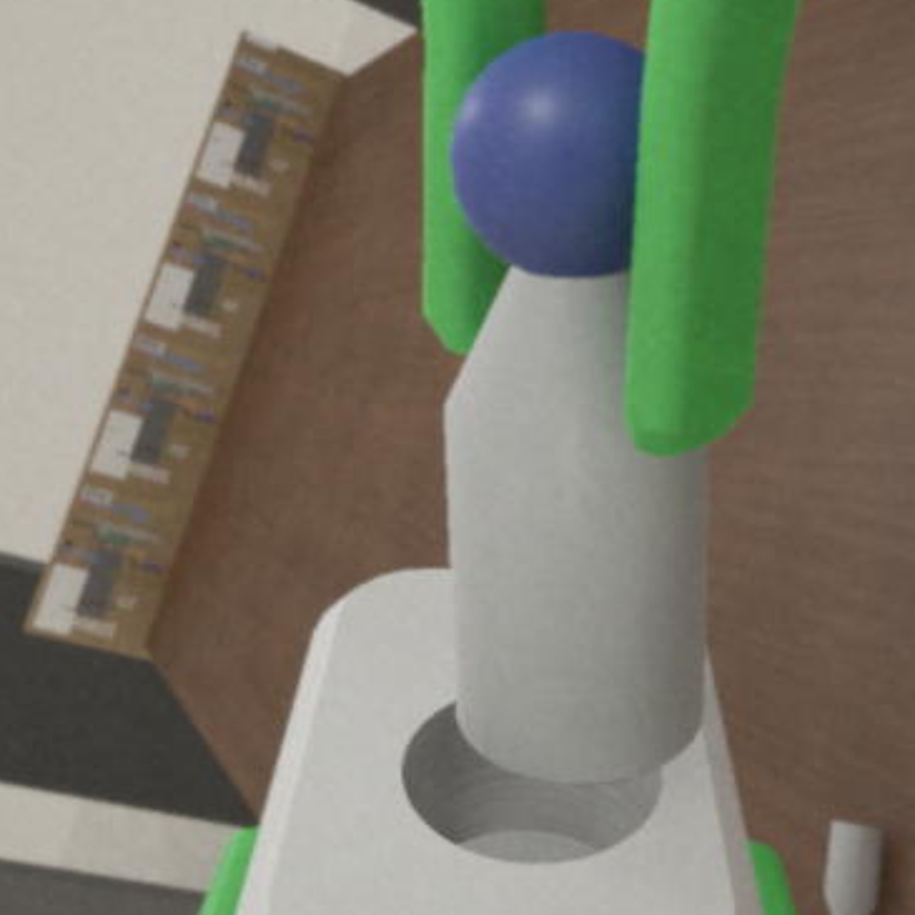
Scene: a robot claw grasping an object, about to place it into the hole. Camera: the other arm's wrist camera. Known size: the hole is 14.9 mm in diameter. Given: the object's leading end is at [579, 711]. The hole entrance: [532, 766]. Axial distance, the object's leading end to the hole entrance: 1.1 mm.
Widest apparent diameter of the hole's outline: 261 px
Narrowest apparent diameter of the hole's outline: 177 px
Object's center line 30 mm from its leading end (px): [574, 218]
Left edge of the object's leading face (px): [465, 709]
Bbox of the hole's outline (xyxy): [401, 686, 662, 863]
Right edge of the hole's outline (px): [662, 774]
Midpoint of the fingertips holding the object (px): [574, 385]
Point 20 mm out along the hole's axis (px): [544, 448]
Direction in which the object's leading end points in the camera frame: [0.02, 0.96, 0.26]
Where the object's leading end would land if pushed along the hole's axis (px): [578, 727]
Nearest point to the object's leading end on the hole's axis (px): [532, 749]
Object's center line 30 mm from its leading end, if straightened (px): [604, 226]
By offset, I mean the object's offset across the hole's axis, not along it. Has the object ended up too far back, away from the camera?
Yes
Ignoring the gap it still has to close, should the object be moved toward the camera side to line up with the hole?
Yes
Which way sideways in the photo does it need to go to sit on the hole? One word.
left
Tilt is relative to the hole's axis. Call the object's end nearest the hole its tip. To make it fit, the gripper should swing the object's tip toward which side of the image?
Left
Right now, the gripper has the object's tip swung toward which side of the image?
Right
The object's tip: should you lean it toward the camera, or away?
away
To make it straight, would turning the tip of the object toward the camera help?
No
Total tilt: 4°
